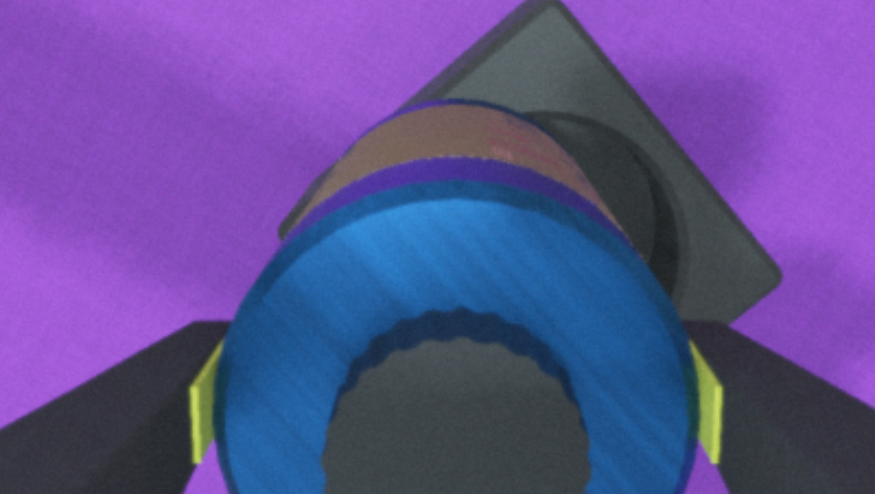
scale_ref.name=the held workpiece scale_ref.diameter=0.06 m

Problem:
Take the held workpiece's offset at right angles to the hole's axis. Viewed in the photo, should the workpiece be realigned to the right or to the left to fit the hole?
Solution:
Right
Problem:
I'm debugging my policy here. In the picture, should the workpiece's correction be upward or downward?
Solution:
Downward
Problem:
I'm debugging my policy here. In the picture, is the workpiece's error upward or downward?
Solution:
Upward
